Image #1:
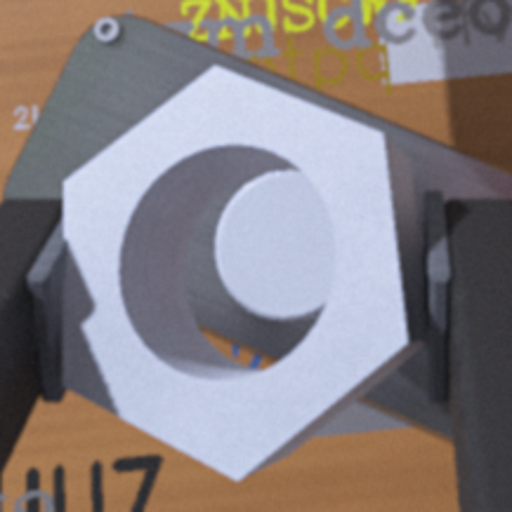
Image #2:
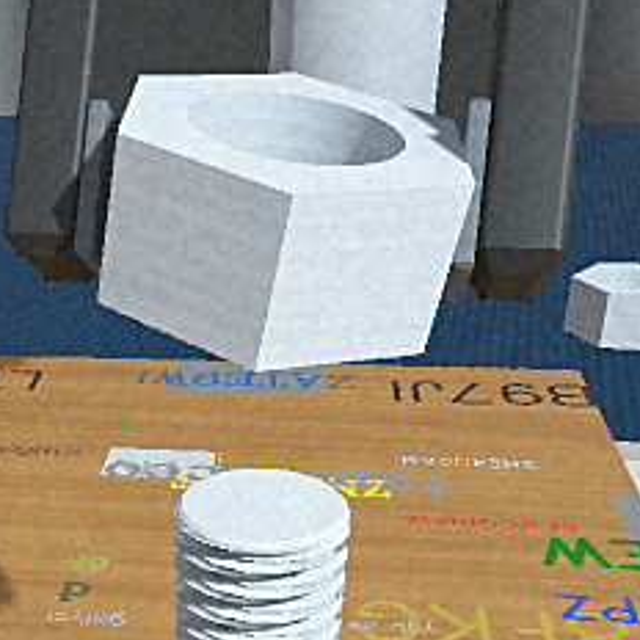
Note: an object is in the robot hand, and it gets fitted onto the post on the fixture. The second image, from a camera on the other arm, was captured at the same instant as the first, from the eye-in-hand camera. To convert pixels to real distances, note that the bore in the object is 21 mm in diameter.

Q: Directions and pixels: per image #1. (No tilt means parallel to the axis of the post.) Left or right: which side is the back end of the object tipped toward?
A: Left
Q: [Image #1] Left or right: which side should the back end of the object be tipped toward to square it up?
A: Right
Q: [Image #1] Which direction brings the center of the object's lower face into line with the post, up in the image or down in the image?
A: up
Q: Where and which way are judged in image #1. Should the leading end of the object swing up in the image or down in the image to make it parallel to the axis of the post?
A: up
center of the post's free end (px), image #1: (287, 244)
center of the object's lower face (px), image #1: (276, 266)
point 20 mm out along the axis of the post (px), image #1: (269, 250)
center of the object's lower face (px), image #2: (260, 290)
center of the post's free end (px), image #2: (262, 503)
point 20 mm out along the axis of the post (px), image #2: (269, 332)
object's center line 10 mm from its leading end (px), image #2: (280, 197)
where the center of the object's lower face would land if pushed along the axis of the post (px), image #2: (252, 496)
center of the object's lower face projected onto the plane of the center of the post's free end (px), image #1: (296, 255)
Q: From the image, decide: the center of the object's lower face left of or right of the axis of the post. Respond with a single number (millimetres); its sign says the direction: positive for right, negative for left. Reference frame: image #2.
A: -1
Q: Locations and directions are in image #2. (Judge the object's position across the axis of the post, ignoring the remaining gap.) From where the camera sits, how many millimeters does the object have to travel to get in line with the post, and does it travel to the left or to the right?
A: 1 mm, to the right
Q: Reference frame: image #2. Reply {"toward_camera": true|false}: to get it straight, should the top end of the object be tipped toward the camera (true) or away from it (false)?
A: {"toward_camera": false}
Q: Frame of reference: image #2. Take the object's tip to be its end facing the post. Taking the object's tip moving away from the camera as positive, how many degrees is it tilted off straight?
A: 7°
